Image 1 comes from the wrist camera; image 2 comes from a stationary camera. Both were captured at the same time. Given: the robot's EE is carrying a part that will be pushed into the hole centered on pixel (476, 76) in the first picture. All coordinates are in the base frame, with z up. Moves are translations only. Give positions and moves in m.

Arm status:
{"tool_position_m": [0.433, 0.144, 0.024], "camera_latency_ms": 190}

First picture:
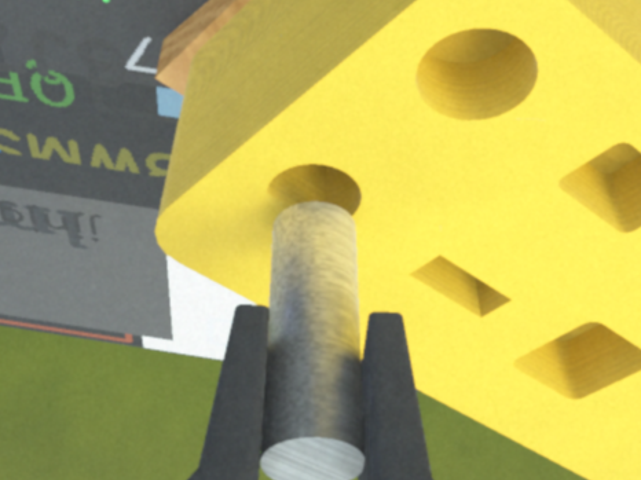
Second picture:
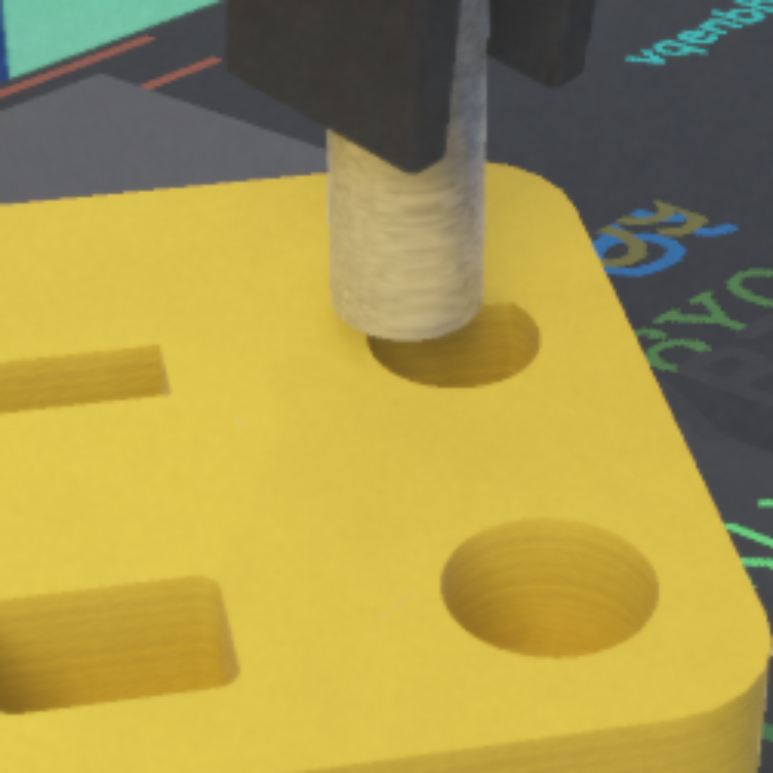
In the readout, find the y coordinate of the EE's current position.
0.144
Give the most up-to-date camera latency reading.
190 ms
